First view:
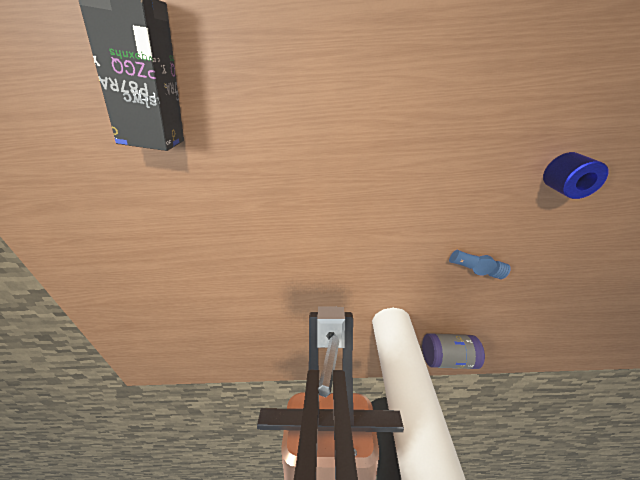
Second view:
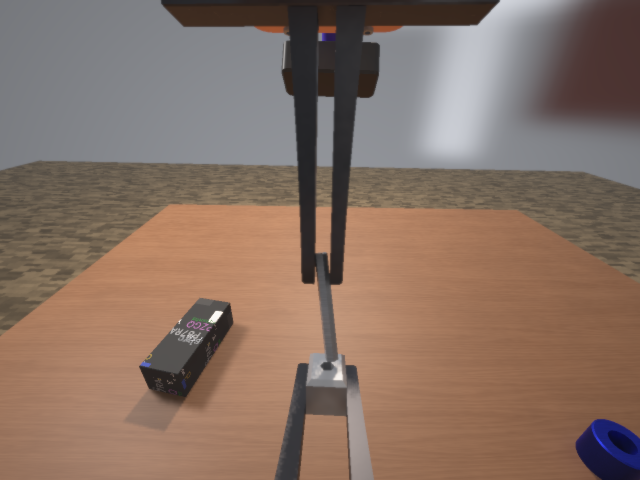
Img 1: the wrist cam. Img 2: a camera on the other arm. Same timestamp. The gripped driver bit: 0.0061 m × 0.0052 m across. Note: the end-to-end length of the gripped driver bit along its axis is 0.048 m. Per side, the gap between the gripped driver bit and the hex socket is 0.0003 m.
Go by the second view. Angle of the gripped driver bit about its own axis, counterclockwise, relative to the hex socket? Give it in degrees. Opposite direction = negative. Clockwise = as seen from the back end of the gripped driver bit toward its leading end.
-14
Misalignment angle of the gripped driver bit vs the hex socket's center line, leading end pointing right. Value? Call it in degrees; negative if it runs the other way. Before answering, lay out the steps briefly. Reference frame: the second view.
Leading end at (331, 359)
30 mm back along its center line: (324, 292)
If it were straight, that would be at (333, 296)
The difference has a component of 8.9 px left
At about 2.32 px/mm, that's 8.9 / 2.32 = 3.8 mm
Its back end leans asin(3.8 / 30) = 7° that way, so its leading end points right
Answer: +7
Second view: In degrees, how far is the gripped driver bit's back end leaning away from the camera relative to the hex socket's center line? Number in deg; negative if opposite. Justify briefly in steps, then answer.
Leading end at (331, 359)
30 mm back along its center line: (324, 292)
If it were straight, that would be at (333, 296)
The difference has a component of 5.4 px farther from the camera
At about 0.96 px/mm, that's 5.4 / 0.96 = 5.6 mm
Its back end leans asin(5.6 / 30) = 11° that way, so its leading end points closer to the camera
Answer: +11
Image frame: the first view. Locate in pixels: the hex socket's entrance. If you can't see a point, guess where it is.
(331, 336)
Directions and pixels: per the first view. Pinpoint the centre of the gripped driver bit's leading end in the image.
(334, 339)
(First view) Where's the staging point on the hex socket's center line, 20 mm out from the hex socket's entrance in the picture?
(331, 359)
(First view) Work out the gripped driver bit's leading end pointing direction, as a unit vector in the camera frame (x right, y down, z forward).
[0.15, -0.12, 0.98]
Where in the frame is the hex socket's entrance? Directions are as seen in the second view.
(327, 366)
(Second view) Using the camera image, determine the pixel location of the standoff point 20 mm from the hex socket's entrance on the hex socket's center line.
(328, 325)
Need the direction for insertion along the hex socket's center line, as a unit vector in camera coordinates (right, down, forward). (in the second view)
[-0.02, 0.98, 0.22]
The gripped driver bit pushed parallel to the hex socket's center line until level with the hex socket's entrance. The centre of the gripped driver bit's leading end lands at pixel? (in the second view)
(331, 366)
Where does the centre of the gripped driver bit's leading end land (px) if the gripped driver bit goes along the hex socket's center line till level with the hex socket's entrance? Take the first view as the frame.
(334, 336)
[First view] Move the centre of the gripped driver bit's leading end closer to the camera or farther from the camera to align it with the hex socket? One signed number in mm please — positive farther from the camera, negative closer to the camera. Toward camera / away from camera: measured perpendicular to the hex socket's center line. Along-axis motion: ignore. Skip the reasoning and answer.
-0.2
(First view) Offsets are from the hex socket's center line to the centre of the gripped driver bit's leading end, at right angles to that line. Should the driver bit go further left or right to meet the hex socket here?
left
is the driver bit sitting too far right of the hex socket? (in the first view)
yes
